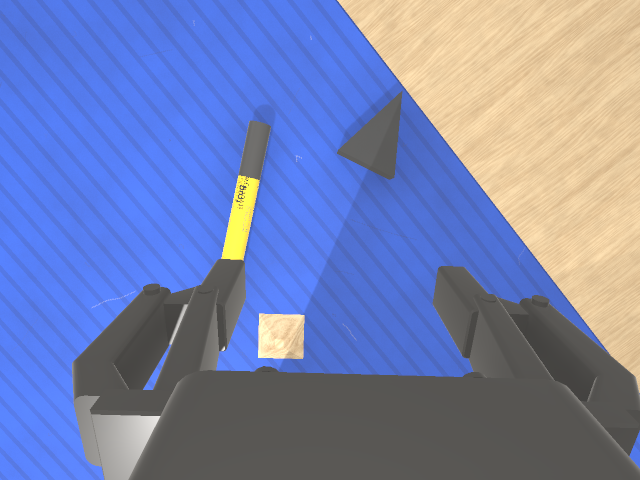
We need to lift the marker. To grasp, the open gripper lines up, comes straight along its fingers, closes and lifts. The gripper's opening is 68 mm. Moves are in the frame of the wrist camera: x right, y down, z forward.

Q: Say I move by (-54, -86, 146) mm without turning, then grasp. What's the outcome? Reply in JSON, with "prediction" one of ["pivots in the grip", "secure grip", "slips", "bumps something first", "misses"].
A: {"prediction": "secure grip"}

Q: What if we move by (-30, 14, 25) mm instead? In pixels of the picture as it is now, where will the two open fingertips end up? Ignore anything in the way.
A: (186, 308) and (346, 312)

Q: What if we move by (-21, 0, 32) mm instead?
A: (213, 272) and (366, 277)

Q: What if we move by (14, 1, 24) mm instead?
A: (289, 277) and (450, 282)

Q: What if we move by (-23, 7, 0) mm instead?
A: (181, 298) and (370, 304)

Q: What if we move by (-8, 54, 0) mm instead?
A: (223, 430) and (413, 434)

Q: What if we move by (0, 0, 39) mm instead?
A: (262, 271) and (409, 275)
